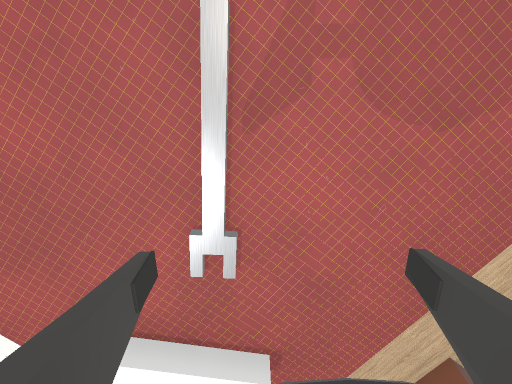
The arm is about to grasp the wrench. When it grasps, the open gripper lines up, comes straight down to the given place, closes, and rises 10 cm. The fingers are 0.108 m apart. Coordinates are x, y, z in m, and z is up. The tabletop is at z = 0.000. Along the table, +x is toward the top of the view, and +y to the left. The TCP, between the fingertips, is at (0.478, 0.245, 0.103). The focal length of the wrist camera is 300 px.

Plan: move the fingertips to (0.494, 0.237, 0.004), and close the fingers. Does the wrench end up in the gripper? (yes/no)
no

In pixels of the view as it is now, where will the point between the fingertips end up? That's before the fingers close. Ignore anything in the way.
(281, 166)

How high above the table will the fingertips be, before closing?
0.004 m
